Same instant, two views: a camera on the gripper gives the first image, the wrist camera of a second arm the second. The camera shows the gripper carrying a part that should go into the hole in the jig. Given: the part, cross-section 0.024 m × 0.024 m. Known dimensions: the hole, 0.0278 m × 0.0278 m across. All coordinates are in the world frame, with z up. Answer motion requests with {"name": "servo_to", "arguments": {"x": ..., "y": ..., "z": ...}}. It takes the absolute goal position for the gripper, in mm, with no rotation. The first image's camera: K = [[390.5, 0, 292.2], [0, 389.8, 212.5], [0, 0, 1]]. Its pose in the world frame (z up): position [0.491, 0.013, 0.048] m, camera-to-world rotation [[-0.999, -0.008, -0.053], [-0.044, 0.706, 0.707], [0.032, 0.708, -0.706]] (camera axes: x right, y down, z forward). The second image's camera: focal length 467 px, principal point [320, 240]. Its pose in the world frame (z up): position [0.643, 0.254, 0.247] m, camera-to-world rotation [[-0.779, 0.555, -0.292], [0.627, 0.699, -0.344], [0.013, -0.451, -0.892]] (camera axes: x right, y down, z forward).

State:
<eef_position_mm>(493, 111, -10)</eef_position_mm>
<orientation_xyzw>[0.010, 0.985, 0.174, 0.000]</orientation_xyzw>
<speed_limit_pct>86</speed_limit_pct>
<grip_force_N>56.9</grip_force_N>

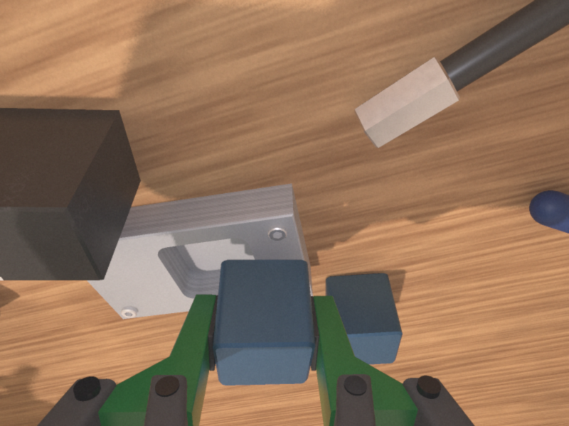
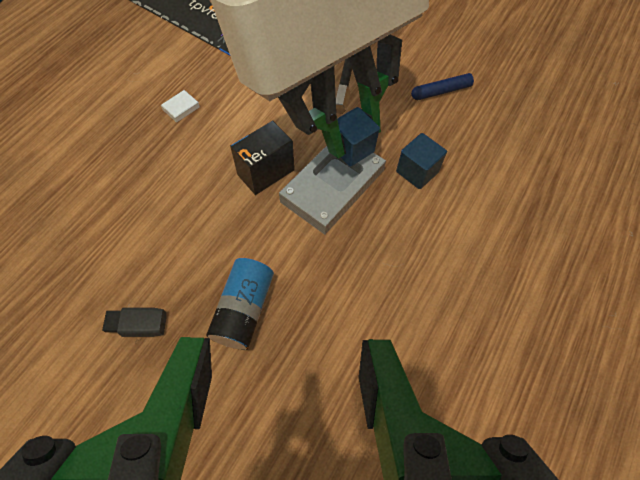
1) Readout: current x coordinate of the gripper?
493 mm
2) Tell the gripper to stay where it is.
{"name": "servo_to", "arguments": {"x": 493, "y": 111, "z": -10}}
